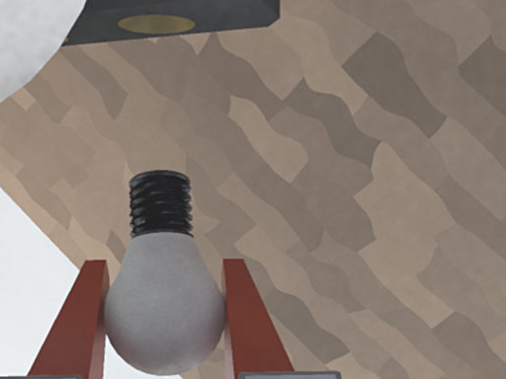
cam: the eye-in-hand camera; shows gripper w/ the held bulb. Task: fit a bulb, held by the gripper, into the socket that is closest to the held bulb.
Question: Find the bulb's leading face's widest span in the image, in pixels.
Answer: 61 px

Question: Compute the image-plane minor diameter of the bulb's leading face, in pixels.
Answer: 23 px

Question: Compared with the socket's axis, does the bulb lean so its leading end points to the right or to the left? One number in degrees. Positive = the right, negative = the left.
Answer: -1

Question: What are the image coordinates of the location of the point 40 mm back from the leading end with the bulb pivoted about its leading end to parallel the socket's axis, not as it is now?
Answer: (162, 352)

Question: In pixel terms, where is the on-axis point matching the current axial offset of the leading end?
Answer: (159, 182)

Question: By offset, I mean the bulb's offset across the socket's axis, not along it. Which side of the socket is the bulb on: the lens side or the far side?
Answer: the far side

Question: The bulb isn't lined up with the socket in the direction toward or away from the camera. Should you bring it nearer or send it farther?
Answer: Nearer

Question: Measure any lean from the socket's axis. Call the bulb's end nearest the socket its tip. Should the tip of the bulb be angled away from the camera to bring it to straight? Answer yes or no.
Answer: no

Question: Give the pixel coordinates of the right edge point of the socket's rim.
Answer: (194, 25)

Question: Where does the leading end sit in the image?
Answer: (159, 181)

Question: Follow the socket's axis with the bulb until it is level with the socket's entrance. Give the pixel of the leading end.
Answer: (157, 29)

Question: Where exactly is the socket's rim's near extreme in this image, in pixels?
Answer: (156, 14)

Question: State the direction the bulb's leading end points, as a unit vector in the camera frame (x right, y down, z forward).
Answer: [-0.05, -0.97, 0.24]

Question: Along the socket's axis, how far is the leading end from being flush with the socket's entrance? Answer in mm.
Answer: 31.6 mm
